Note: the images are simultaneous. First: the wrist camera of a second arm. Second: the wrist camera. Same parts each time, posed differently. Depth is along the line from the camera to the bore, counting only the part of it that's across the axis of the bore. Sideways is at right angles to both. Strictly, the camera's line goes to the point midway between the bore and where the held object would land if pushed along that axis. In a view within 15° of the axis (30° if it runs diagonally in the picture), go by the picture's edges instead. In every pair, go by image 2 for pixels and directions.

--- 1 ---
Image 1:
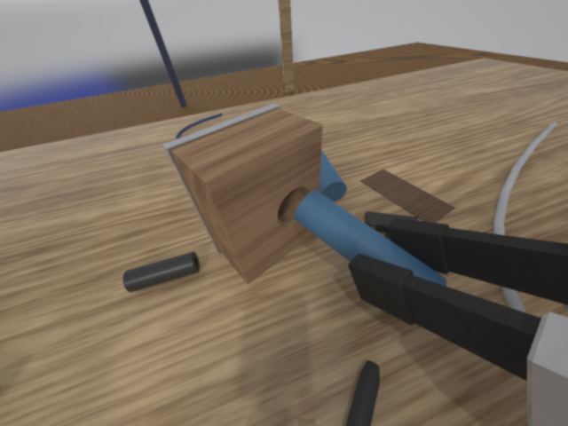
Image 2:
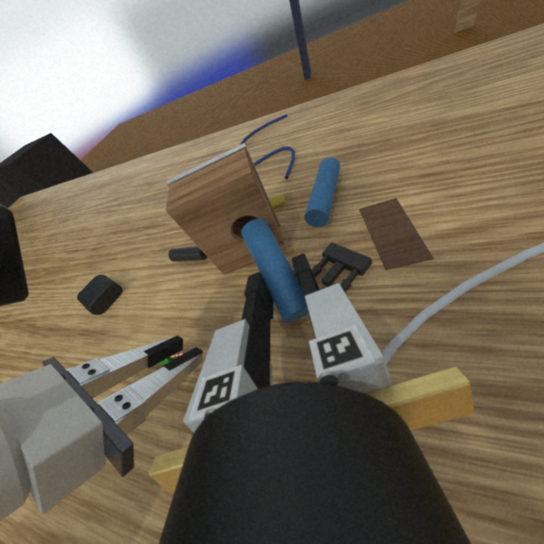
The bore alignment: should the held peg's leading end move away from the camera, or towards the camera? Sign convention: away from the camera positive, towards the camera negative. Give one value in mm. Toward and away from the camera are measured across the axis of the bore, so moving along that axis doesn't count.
1.7

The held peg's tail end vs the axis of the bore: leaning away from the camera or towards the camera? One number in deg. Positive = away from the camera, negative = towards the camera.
12

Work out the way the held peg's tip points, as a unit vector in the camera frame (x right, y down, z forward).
[-0.41, -0.80, 0.44]

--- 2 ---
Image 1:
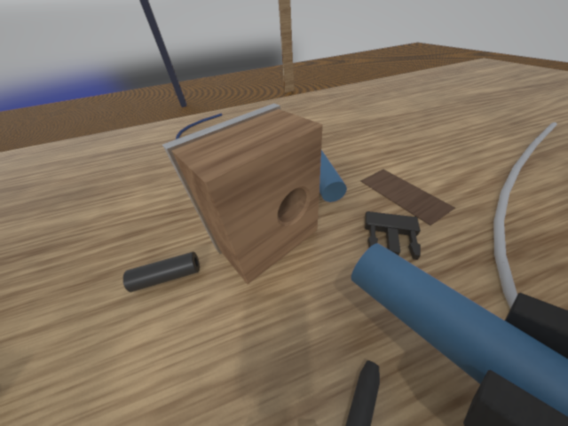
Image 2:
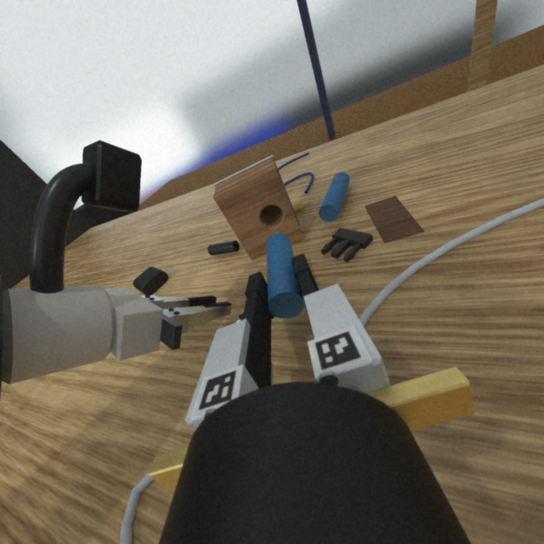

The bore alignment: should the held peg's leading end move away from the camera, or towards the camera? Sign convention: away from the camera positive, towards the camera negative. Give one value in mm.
-3.5

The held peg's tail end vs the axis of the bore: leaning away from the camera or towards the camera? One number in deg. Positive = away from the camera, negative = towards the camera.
-4

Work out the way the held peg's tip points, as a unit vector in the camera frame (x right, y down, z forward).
[-0.04, -0.58, 0.82]

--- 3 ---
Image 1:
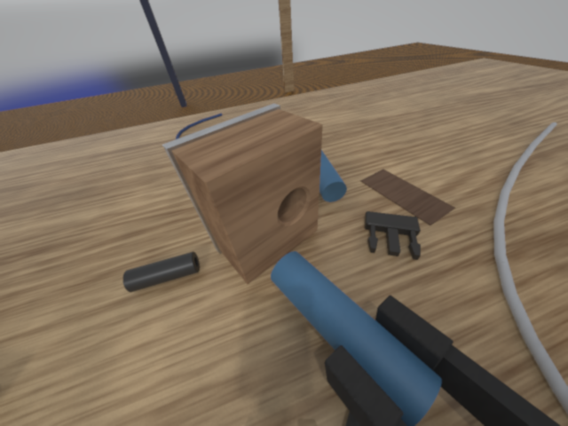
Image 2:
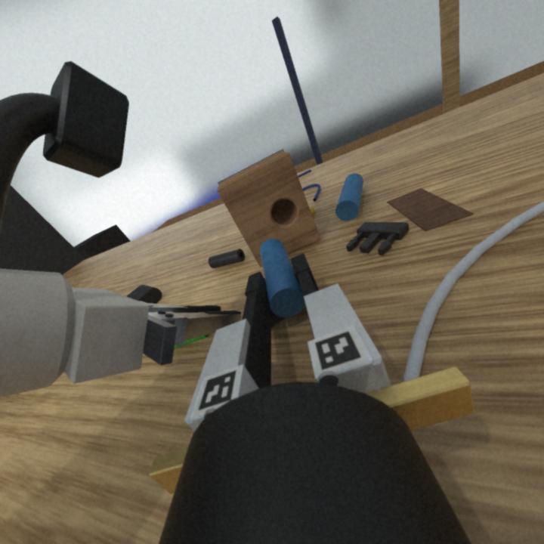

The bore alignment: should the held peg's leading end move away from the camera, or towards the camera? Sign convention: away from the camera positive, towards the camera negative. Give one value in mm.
-23.1

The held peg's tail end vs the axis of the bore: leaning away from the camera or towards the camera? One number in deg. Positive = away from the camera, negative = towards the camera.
0

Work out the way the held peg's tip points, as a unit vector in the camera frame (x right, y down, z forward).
[-0.12, -0.49, 0.86]
